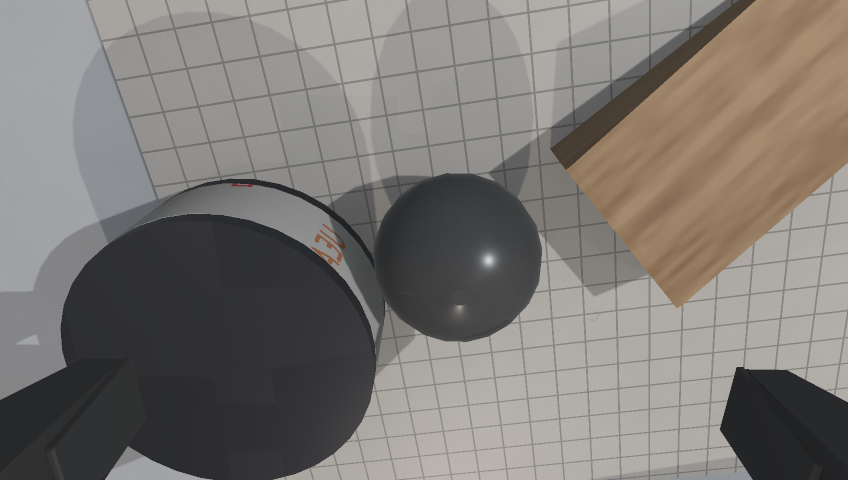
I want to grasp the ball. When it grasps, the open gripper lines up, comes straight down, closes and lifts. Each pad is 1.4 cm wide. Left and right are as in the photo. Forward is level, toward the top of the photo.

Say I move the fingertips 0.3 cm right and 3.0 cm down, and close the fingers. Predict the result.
The fingers miss it, and close on air.
